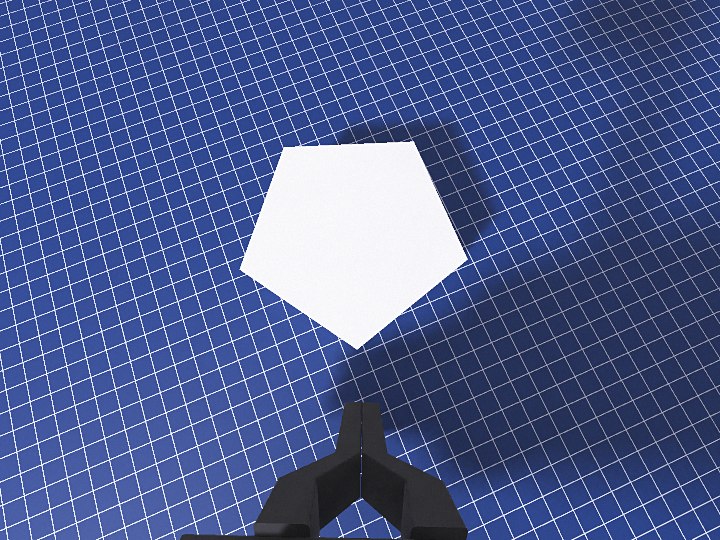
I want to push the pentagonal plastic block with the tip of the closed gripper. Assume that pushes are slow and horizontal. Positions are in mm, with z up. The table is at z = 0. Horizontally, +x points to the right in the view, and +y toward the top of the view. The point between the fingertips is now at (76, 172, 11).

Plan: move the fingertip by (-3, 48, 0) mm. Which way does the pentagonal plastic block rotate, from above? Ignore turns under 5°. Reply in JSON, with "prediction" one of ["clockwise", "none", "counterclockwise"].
{"prediction": "none"}

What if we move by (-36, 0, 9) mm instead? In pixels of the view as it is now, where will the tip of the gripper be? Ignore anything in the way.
(262, 430)
